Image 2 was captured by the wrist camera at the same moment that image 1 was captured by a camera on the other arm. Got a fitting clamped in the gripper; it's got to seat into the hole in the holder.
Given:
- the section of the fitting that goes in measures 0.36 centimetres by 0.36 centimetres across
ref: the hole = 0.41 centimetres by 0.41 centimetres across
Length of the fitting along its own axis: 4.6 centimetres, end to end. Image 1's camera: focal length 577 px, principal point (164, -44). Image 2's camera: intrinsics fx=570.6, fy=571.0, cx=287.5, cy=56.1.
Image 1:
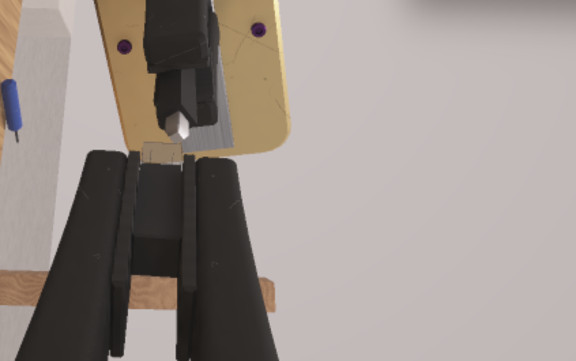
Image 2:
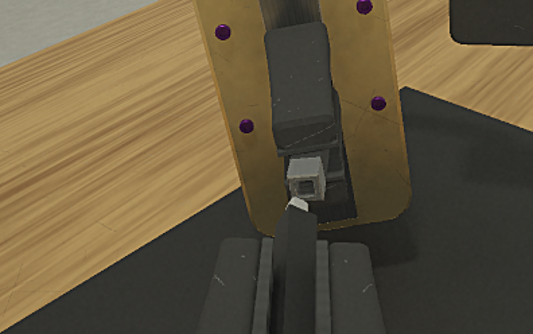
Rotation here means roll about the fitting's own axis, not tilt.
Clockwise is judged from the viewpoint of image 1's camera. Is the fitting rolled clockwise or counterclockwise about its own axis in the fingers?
counterclockwise
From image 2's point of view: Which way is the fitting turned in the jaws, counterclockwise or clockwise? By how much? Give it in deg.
26° clockwise
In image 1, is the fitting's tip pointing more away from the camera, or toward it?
toward
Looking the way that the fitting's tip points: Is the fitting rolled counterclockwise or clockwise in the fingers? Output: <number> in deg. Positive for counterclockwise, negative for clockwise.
-26
